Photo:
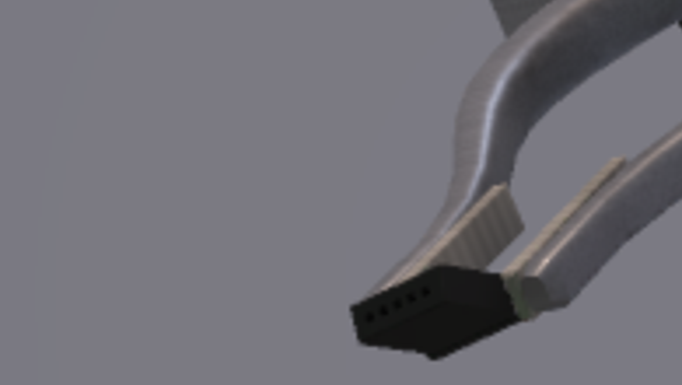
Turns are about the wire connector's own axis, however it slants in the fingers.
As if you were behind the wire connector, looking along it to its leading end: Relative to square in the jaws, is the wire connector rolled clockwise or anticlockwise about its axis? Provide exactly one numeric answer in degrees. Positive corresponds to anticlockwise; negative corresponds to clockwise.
-10
